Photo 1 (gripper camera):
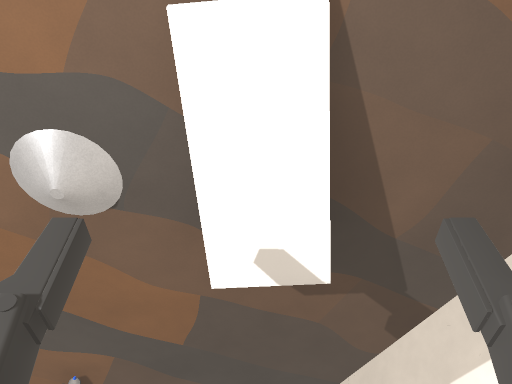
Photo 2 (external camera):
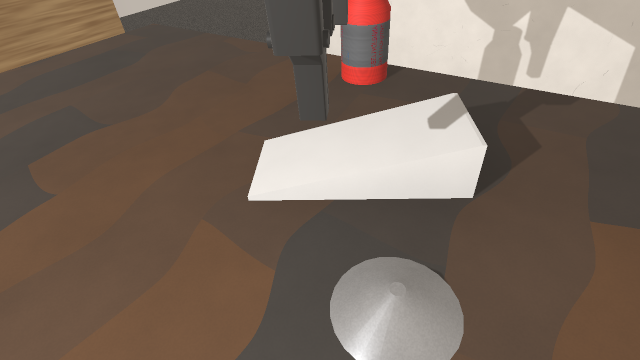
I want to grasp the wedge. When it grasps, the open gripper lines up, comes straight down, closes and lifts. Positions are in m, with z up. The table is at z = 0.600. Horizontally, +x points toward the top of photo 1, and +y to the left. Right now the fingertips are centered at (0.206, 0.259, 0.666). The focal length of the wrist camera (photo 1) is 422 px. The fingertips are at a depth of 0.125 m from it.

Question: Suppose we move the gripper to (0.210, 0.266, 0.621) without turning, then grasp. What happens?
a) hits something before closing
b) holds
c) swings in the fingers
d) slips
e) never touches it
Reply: e

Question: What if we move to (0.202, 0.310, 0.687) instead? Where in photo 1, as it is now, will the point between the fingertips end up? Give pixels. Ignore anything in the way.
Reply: (72, 295)

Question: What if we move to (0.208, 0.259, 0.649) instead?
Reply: (262, 187)

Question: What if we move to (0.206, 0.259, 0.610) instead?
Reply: (262, 128)

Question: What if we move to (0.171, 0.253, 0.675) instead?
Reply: (277, 322)
